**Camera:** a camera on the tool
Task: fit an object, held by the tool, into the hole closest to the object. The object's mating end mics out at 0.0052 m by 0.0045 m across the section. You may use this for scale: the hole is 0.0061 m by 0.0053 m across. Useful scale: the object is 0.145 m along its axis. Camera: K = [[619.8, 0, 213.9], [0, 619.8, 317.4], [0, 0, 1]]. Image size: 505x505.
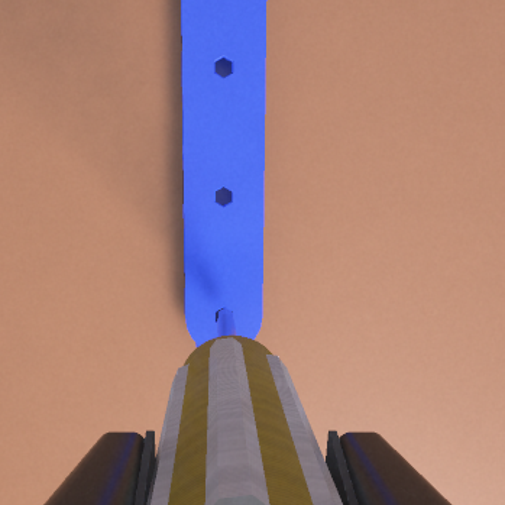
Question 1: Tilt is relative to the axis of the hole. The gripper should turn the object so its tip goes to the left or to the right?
So the tip goes to the left.
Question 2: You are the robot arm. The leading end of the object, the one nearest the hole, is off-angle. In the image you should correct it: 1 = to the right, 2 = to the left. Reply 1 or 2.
2
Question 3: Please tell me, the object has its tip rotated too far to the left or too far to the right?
Too far to the right.
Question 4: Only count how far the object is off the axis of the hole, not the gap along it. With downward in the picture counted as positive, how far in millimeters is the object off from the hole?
-1.4 mm
